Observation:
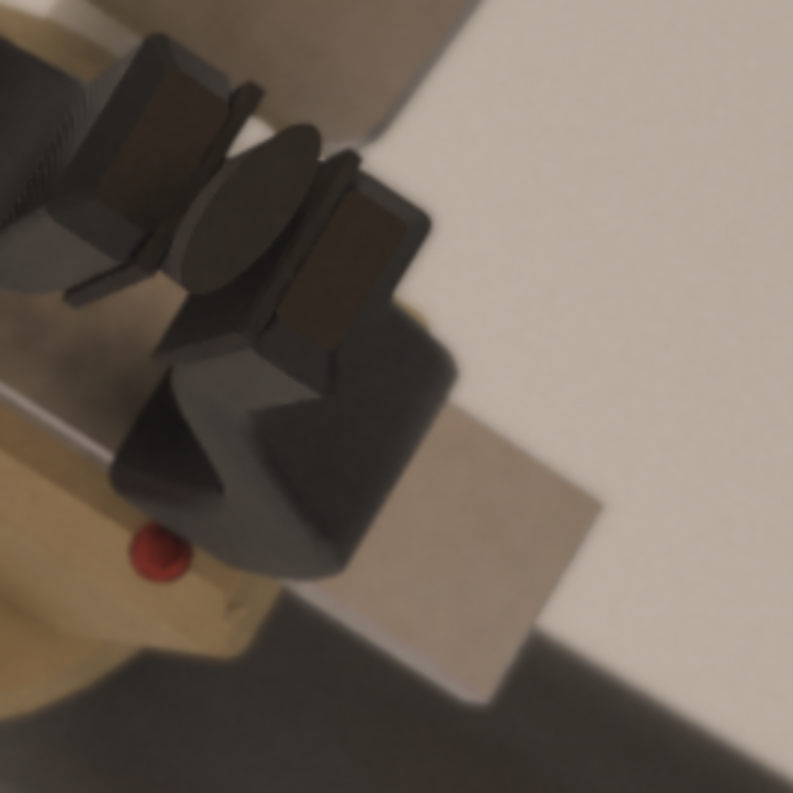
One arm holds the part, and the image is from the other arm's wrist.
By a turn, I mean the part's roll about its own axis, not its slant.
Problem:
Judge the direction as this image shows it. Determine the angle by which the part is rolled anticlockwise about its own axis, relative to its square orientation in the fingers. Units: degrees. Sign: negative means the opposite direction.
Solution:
-4
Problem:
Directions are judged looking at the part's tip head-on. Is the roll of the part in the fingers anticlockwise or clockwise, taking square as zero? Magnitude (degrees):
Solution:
4° clockwise
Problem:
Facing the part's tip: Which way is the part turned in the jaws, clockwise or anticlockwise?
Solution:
clockwise
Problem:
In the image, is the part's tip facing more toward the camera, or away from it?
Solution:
toward
